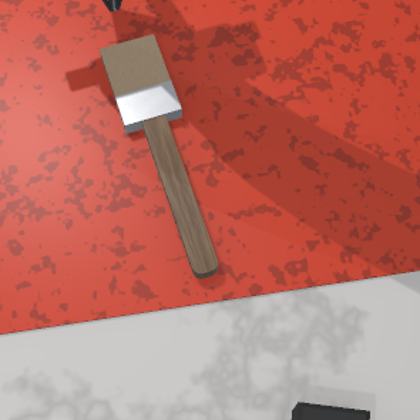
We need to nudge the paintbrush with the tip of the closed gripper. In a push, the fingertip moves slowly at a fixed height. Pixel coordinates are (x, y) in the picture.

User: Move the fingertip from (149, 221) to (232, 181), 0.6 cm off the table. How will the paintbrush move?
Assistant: It slides, and turns counterclockwise by about 30° (seen from above).

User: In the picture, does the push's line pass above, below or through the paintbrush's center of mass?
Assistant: Below it

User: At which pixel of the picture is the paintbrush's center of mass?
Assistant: (156, 129)

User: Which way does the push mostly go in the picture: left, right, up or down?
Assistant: right
